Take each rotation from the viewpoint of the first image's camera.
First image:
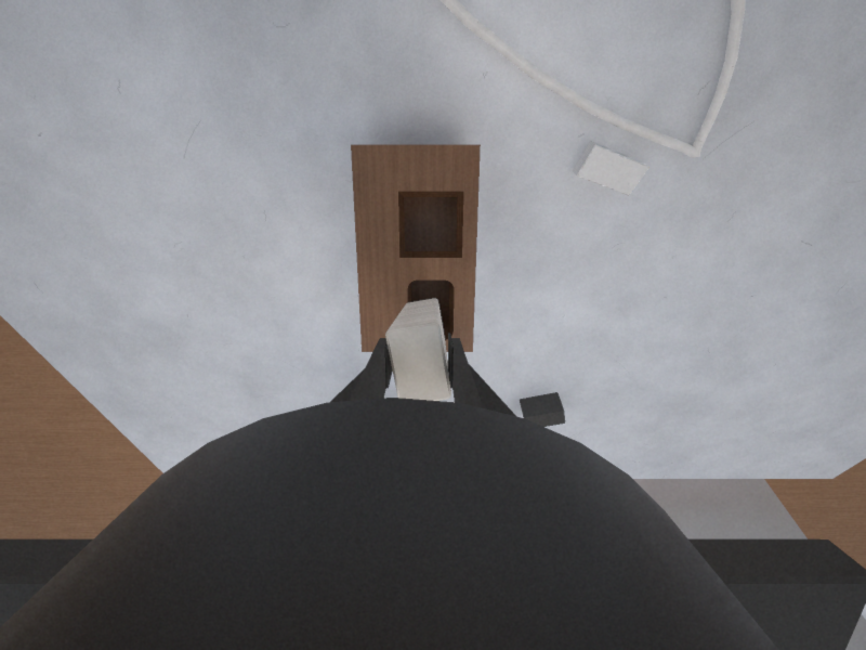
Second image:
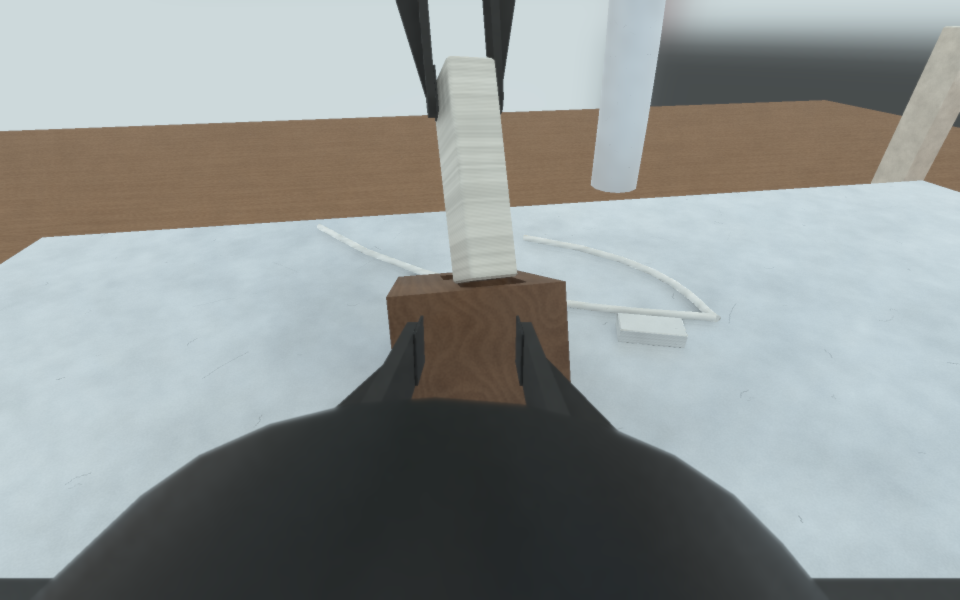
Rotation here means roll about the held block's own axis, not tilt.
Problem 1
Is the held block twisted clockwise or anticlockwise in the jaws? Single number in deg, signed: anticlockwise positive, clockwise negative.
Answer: 10
